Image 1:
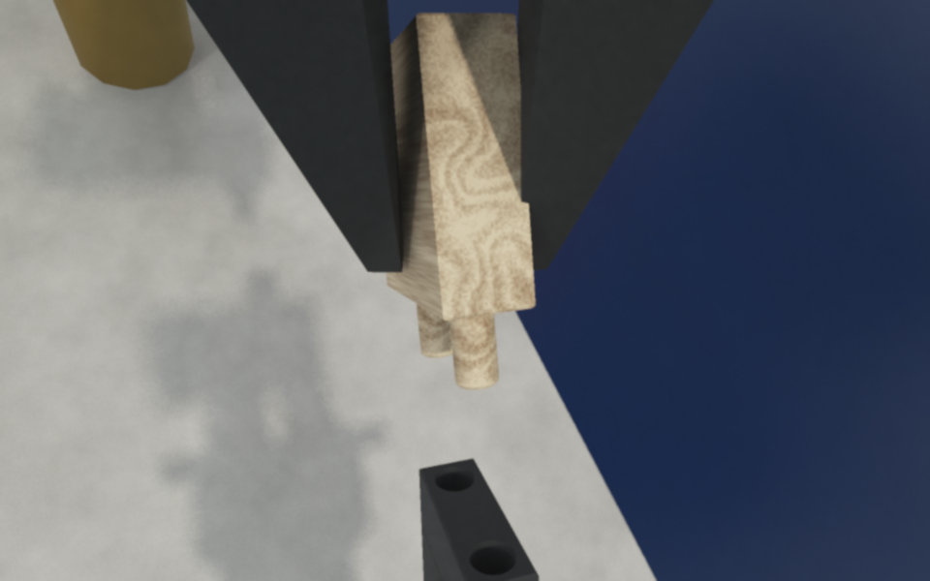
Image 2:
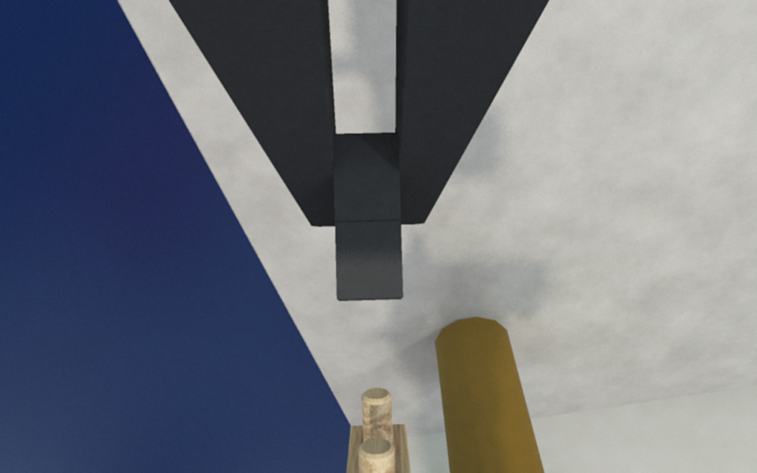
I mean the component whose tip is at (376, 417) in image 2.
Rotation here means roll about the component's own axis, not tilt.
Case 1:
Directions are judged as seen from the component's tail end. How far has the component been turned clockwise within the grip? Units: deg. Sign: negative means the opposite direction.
-17

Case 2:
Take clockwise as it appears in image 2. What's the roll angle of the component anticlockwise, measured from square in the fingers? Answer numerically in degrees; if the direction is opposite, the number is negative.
-17

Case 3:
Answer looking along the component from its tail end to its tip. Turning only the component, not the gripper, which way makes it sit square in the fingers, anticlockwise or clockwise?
clockwise

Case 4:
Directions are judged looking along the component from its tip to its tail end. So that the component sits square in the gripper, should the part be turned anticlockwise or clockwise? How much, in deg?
anticlockwise, 17°
